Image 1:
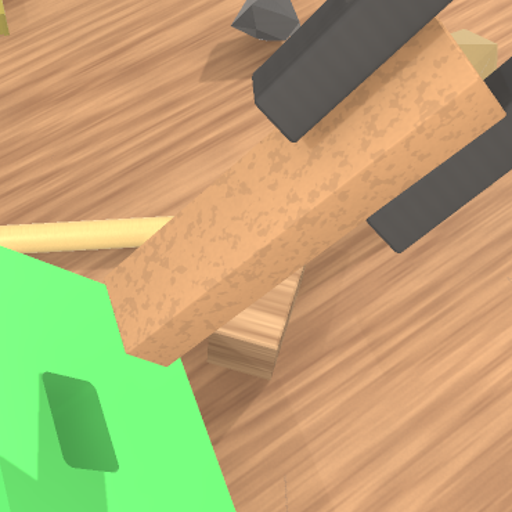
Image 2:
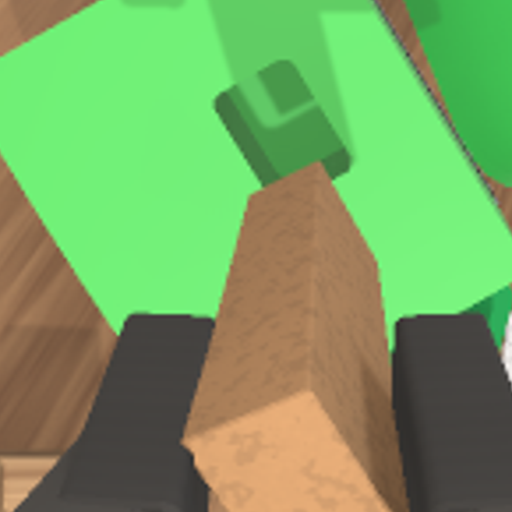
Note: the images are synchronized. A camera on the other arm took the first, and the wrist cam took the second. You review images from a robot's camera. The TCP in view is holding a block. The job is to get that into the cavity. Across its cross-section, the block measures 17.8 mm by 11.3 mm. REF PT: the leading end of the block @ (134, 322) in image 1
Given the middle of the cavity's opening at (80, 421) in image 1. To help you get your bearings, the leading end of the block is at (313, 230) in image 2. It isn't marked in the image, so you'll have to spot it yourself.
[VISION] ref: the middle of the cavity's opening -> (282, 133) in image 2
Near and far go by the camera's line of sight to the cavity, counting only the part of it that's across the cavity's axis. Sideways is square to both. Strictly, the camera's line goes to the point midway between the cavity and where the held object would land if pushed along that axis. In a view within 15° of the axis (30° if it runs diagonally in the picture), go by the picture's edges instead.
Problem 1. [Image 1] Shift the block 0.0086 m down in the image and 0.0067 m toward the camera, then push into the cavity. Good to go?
Not yet. Roll the block 3° counterclockwise, as seen from its back end. Then make that move, and guide it straight in.
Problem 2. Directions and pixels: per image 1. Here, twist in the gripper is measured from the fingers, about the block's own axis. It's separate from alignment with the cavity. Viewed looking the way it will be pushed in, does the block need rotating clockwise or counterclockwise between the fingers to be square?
clockwise
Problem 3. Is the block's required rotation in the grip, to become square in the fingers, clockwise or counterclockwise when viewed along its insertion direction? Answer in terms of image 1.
Clockwise
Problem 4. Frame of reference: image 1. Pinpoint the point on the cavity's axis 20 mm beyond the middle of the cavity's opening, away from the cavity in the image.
(152, 368)
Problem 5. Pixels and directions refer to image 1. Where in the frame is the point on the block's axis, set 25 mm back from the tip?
(233, 243)
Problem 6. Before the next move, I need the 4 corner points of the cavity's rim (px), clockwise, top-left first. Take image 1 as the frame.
(39, 369), (94, 382), (121, 473), (65, 467)
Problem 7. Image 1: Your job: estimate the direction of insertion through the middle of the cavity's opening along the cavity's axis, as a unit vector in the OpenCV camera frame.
[-0.71, 0.51, 0.49]
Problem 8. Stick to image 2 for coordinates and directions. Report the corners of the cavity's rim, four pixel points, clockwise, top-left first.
(208, 99), (288, 54), (357, 166), (277, 210)
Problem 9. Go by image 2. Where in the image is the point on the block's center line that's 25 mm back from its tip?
(310, 296)
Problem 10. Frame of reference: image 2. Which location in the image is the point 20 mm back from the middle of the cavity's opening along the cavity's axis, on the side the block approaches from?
(276, 166)
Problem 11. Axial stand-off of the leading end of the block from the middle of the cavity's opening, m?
0.0193 m
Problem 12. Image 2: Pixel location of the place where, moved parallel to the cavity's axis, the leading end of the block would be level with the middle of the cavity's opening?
(315, 192)
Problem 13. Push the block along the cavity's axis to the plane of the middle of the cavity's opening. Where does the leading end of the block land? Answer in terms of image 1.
(69, 375)
